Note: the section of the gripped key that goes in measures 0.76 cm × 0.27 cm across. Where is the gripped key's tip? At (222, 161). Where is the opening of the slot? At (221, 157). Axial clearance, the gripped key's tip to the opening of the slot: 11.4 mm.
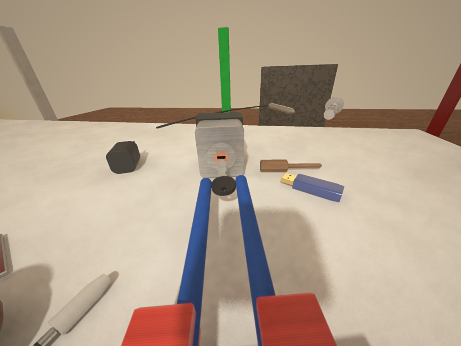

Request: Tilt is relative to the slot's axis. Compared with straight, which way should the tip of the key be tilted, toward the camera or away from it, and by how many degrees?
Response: Away from the camera, 9°

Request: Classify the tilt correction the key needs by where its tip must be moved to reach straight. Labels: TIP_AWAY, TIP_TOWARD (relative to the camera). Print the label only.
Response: TIP_AWAY

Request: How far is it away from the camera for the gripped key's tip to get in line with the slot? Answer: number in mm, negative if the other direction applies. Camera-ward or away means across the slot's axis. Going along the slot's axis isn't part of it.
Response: 1.2

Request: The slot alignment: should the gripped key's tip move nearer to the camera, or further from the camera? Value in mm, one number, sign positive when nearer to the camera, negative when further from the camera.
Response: -1.2

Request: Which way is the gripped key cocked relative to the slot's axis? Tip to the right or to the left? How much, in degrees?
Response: 1 degree left

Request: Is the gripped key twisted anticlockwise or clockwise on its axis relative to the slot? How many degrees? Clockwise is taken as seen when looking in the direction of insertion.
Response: Can't tell exactly from this view: probably between 3 degrees clockwise and 29 degrees anticlockwise. A closer look or another angle would help.

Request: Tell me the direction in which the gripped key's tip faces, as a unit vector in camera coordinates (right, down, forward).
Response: [-0.07, -0.61, 0.79]

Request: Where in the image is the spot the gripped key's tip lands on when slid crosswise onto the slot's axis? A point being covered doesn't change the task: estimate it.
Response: (221, 162)

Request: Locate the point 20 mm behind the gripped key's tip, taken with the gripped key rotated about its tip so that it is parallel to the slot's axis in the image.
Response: (222, 172)

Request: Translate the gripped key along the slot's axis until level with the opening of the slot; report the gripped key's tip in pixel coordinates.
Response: (222, 156)

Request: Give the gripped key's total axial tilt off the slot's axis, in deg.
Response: 9
